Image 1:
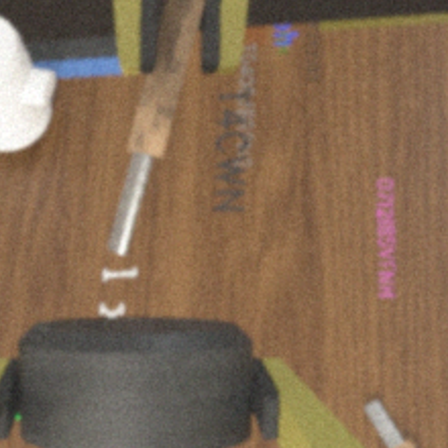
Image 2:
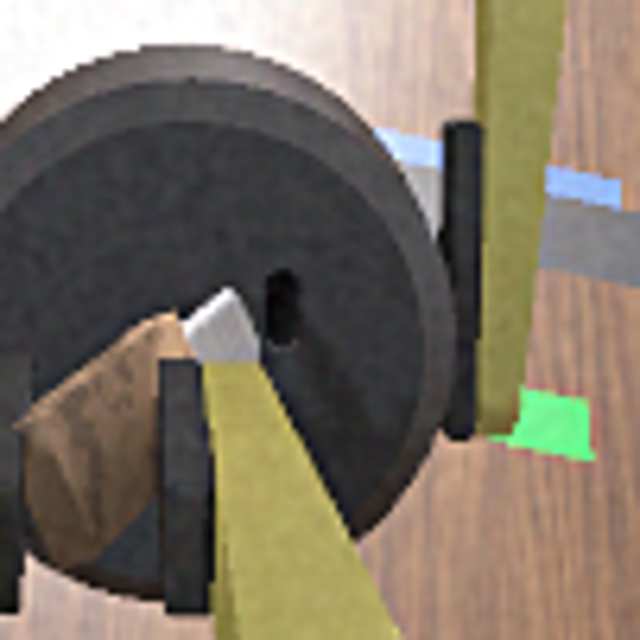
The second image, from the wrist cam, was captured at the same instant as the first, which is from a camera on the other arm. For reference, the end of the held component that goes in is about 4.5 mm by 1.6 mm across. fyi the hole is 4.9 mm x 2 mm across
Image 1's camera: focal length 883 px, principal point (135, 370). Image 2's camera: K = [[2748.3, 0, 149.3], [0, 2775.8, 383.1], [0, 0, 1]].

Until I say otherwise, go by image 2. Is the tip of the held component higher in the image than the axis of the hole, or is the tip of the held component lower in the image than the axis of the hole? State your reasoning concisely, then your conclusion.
Tip at (238, 326), hole at (282, 310)
Gap along the axis ≈ 10.6 mm
Pushed straight in, it lands at (230, 282)
Its miss has a component of 27.9 px up in the image
Scale that way ≈ 15.62 px/mm
Offset = 27.9 / 15.62 = 1.8 mm
Answer: higher
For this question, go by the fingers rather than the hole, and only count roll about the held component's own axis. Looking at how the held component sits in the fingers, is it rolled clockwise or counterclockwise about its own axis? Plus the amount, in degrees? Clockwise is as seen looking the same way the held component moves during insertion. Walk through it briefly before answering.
Across its tip, its midline runs from (223, 291) to (253, 361)
Square in the fingers, that would run from (239, 289) to (237, 363)
So it's rolled about 26° counterclockwise
Answer: counterclockwise, 26 degrees
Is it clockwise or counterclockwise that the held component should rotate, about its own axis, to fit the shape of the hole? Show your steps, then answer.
Across its tip, its midline runs from (223, 291) to (253, 361)
Matched to the hole, that would run from (240, 289) to (237, 363)
So it's rolled about 26° counterclockwise
Answer: clockwise
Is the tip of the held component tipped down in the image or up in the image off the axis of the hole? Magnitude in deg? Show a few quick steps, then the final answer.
Tip at (238, 326)
30 mm back along its center line: (101, 447)
If it were straight, that would be at (267, 488)
The difference has a component of 34.3 px up in the image
At about 19.82 px/mm, that's 34.3 / 19.82 = 1.7 mm
Its tail end leans asin(1.7 / 30) = 3° that way, so its tip points down in the image
Answer: down, 3 degrees
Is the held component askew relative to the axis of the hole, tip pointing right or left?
right
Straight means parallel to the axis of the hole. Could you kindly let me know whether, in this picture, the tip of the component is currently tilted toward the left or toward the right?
The tip is tilted toward the right.
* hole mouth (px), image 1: (94, 326)
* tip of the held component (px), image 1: (117, 251)
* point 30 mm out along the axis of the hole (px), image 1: (93, 110)
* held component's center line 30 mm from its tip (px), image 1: (176, 33)
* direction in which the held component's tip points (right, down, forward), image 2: [0.25, -0.21, 0.94]
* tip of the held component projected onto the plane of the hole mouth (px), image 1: (117, 327)
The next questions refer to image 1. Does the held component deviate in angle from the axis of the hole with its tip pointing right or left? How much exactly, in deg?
left, 15 degrees
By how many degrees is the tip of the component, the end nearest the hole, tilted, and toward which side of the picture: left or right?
15° to the left
